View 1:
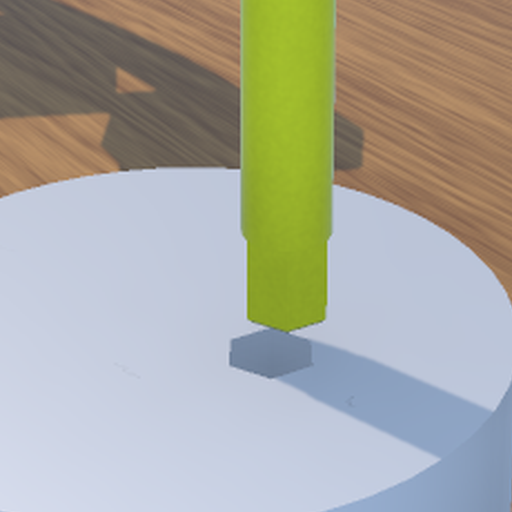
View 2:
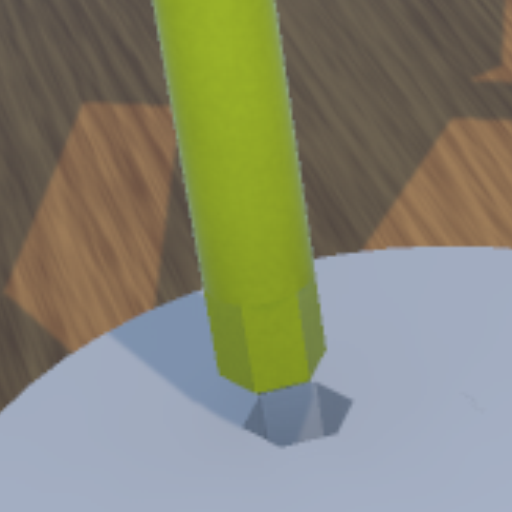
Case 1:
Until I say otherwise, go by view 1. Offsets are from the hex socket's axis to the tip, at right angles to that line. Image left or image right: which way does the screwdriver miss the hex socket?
Image right
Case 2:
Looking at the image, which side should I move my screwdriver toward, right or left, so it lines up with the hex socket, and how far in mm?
Left, 1.7 mm
